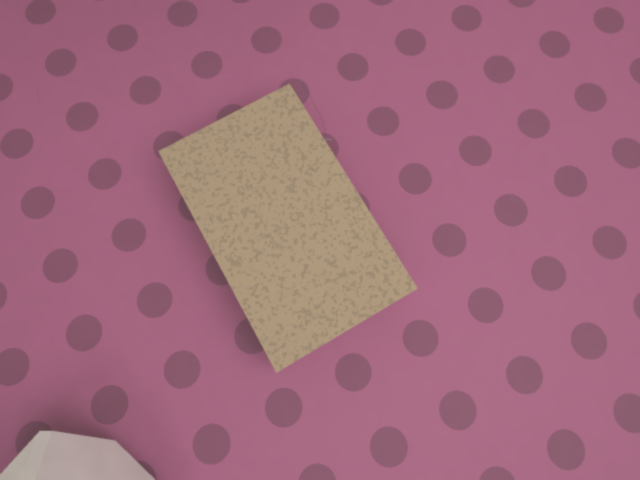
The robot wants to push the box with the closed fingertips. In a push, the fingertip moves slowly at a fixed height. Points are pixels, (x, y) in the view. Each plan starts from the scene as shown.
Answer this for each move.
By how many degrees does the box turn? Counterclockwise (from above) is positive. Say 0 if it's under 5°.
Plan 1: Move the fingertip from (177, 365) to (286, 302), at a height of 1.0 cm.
15
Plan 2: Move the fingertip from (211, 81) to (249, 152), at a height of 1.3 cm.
0
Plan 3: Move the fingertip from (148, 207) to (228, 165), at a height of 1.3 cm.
-21
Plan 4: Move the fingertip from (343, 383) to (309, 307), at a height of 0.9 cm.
0
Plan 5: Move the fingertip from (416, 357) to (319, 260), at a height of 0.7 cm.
0
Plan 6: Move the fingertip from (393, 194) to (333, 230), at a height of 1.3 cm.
-13
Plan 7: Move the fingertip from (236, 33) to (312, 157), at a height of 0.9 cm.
-17
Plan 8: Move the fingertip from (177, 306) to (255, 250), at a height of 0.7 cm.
0
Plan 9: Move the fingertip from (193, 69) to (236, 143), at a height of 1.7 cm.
0
